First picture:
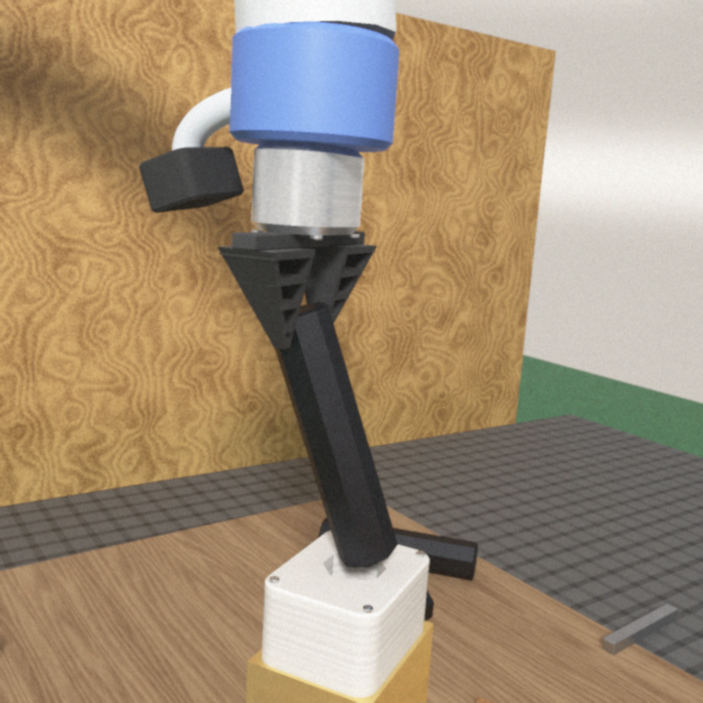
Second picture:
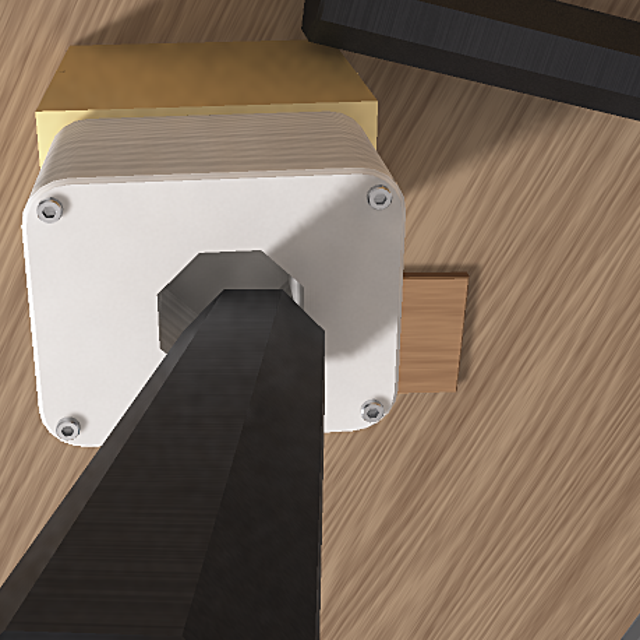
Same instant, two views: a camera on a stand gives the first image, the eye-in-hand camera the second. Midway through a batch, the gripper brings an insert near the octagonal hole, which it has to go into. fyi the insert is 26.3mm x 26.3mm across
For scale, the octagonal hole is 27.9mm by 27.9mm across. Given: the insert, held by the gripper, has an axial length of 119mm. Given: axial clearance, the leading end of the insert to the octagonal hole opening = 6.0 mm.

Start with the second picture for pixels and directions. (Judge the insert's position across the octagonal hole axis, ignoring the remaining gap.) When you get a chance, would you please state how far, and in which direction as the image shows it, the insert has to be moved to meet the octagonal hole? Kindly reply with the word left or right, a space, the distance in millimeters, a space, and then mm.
left 3 mm
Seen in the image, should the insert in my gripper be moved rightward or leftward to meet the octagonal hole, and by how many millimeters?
Leftward, 3 mm
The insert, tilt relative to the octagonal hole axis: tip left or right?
right
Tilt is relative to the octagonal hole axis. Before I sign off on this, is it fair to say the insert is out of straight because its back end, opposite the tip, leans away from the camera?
No
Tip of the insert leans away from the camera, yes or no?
Yes
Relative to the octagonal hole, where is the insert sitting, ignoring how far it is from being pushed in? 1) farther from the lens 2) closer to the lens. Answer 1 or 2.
1
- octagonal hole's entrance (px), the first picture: (354, 565)
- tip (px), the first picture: (369, 553)
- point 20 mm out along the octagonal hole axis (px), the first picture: (357, 526)
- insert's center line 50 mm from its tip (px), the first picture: (339, 455)
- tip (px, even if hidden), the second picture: (254, 357)
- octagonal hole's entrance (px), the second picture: (231, 318)
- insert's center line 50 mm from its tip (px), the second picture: (224, 451)
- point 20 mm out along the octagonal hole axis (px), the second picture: (238, 375)
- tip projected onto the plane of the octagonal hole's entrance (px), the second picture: (252, 341)
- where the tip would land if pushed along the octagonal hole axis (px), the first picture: (368, 565)
